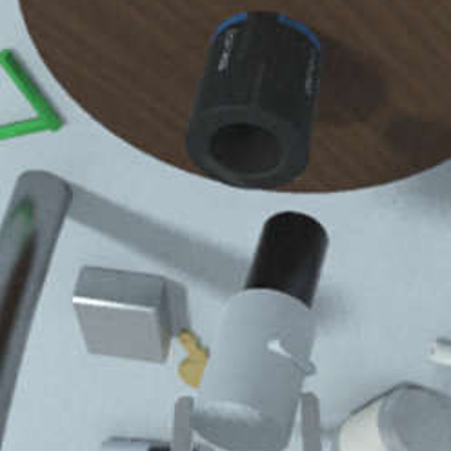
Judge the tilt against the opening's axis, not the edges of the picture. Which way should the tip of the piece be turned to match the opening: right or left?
Left
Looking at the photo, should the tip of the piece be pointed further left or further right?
It should be pointed further left.
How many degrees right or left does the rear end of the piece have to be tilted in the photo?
6° right.
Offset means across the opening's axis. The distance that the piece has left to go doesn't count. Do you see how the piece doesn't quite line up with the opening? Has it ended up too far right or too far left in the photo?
It's ended up too far right.
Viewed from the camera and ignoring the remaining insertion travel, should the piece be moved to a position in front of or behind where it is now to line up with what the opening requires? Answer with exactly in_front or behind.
in_front
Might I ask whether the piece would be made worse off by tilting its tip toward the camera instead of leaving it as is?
No
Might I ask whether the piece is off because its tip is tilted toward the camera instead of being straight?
No
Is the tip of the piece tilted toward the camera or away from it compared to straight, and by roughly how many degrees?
Away from the camera, 6°
